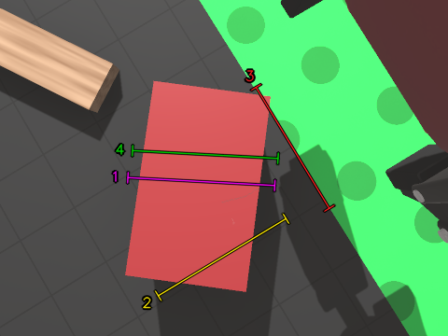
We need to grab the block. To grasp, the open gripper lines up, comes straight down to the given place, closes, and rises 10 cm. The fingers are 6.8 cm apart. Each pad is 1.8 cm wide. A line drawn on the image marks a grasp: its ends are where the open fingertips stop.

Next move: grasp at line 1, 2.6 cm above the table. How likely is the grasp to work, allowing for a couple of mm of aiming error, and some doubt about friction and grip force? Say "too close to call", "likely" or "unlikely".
likely
